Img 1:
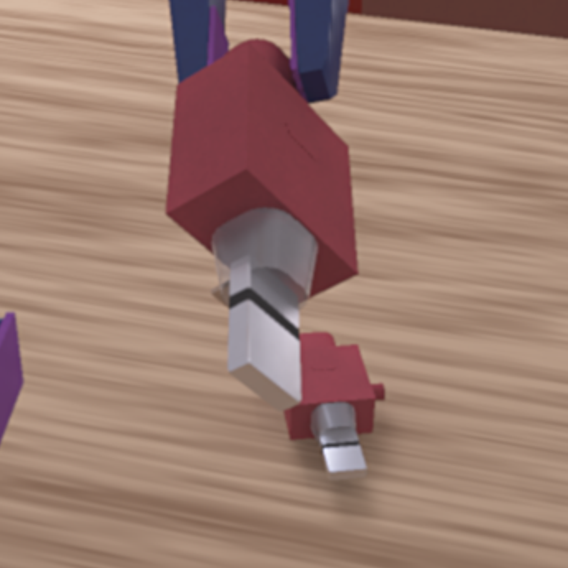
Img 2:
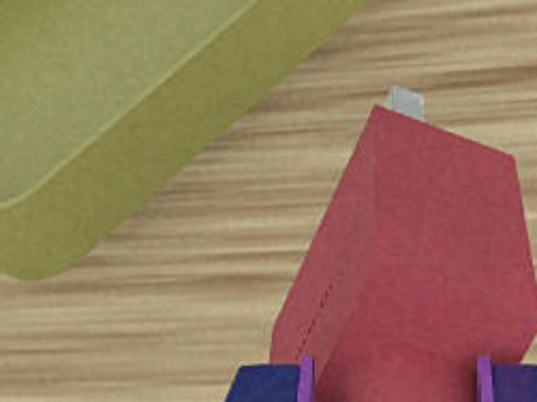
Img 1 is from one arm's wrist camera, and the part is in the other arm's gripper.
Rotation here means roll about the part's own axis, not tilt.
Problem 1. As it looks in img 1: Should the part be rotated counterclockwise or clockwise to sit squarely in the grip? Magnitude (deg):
clockwise, 22.7°
